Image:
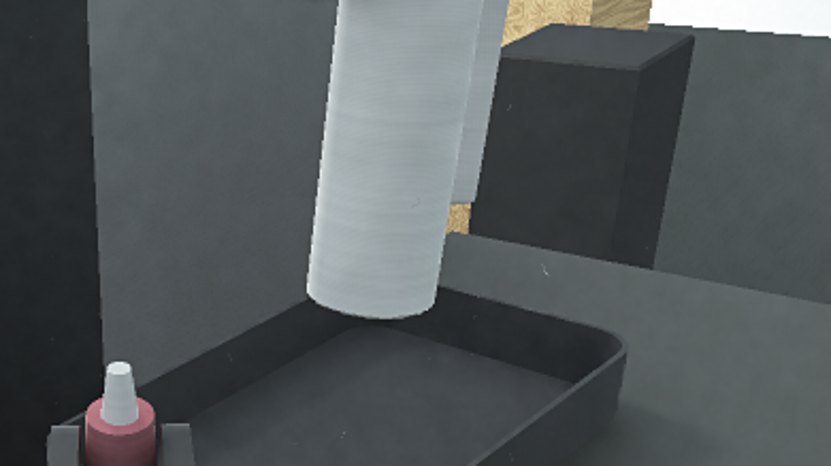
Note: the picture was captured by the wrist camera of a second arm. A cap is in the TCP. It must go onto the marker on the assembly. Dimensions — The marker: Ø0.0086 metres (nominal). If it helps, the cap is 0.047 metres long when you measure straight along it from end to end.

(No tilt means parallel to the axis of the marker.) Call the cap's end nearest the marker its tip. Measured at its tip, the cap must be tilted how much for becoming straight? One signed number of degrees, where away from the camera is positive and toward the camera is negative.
+10°

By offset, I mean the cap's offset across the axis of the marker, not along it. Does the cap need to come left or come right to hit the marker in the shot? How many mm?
Left, 25.4 mm

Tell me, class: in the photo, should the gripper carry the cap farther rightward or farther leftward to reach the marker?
It should carry it farther leftward.

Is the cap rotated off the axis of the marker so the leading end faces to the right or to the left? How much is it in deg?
Left, 2 degrees

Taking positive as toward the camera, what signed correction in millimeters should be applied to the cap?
-3.7 mm

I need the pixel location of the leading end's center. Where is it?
(369, 296)

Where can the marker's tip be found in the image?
(119, 368)

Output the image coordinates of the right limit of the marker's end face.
(130, 368)

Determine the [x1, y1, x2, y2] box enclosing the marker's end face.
[107, 361, 130, 374]

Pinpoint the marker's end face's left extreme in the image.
(107, 367)

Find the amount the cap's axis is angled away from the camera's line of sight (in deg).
70 degrees

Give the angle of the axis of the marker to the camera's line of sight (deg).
56 degrees

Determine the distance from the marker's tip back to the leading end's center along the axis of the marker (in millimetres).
12.3 mm

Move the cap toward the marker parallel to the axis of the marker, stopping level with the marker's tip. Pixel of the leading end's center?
(357, 397)
